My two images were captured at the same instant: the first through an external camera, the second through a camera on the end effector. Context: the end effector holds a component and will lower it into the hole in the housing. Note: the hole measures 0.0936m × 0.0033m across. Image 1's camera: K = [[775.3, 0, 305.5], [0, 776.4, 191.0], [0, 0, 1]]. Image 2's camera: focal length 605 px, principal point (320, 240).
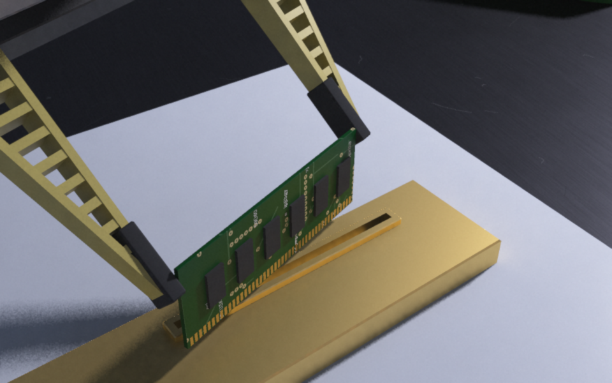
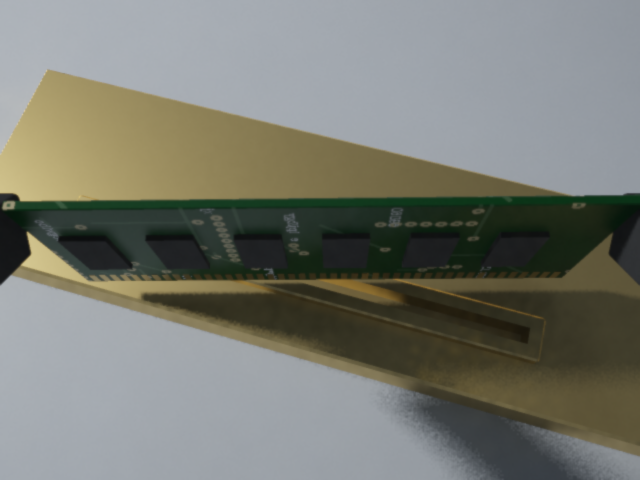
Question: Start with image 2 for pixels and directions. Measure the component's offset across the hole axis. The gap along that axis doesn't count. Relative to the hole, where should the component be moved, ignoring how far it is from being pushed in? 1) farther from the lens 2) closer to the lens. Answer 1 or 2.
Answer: 1
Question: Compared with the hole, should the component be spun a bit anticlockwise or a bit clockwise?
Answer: clockwise
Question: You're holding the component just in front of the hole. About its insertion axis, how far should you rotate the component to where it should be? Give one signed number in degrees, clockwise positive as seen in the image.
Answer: +16°
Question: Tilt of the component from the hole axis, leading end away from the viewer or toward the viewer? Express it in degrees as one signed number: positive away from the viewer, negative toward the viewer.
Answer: 0
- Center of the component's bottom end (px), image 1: (277, 266)
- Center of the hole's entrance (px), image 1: (291, 265)
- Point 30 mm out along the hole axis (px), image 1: (290, 199)
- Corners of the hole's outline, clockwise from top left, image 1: (175, 321), (384, 213), (390, 217), (180, 327)
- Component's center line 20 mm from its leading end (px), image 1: (276, 222)
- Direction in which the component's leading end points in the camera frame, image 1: [0.00, 0.79, 0.61]
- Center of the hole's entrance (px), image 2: (295, 272)
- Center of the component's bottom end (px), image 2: (323, 276)
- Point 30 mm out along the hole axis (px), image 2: (283, 210)
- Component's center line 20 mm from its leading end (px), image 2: (320, 237)
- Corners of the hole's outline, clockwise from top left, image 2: (89, 209), (526, 326), (523, 343), (82, 222)
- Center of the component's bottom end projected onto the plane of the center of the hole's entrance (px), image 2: (323, 280)
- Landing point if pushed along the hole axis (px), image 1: (277, 272)
